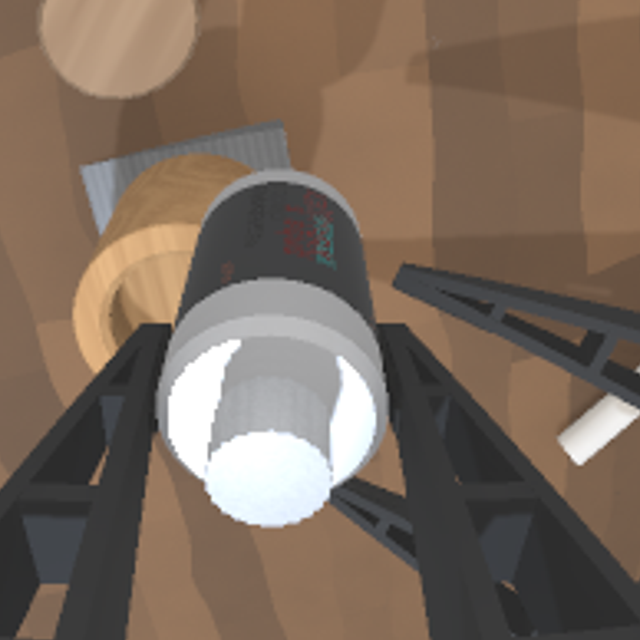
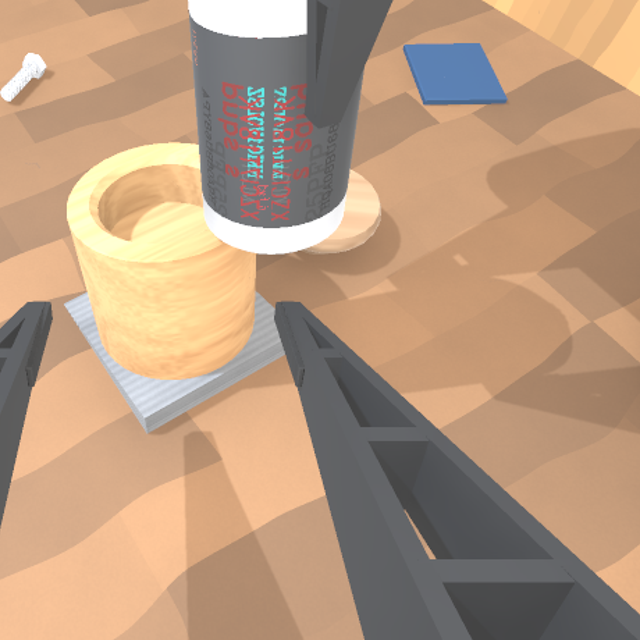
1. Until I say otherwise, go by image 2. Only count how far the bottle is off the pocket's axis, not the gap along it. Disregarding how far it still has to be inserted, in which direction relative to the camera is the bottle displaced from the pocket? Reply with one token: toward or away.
toward
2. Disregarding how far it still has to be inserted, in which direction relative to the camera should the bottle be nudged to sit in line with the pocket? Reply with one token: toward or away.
away
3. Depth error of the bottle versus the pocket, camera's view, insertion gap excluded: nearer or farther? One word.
nearer
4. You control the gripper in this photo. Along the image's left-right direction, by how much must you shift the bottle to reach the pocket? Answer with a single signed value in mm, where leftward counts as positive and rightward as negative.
+28 mm
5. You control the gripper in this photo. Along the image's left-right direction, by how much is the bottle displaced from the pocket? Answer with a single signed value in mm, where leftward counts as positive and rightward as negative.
-28 mm
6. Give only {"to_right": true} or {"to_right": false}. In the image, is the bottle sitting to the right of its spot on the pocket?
{"to_right": true}
